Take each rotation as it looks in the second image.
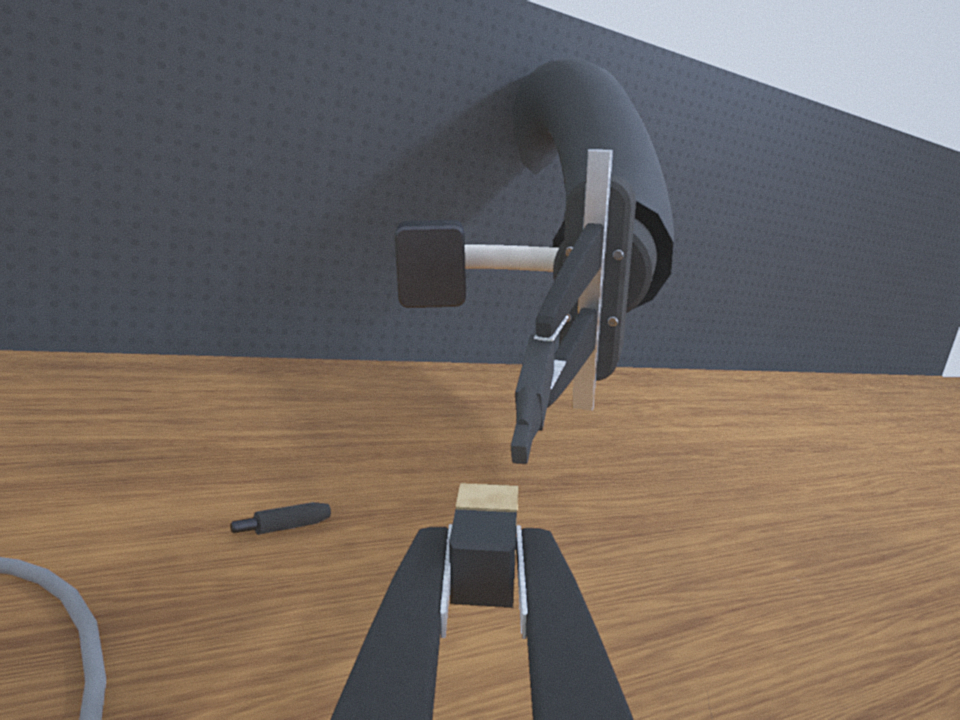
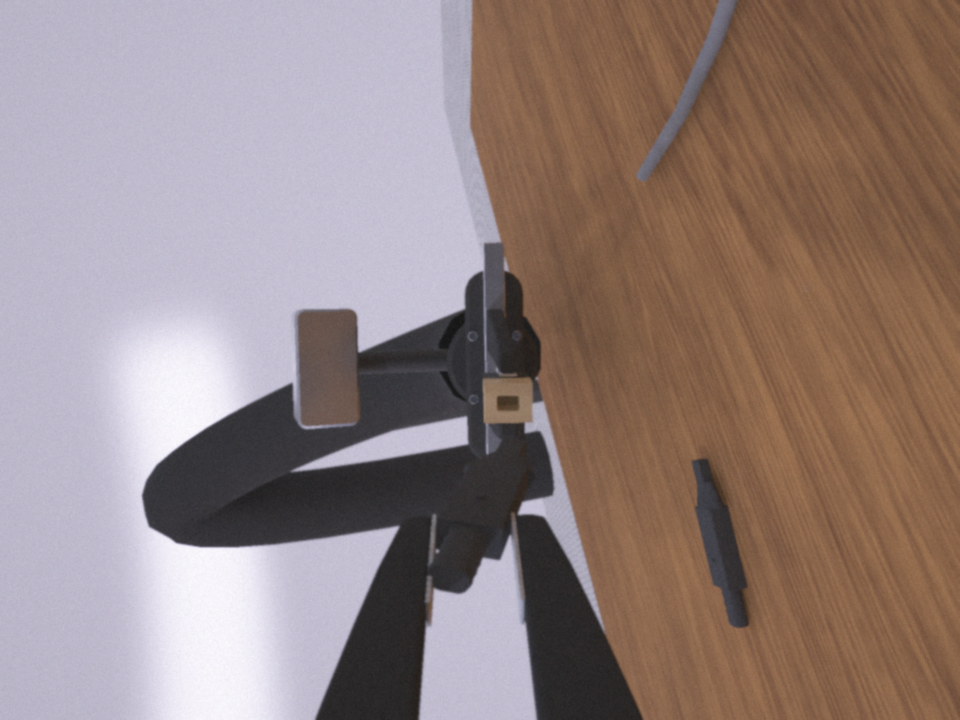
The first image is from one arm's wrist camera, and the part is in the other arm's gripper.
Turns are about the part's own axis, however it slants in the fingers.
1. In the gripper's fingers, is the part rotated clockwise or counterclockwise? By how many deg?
Clockwise, 2.6 degrees
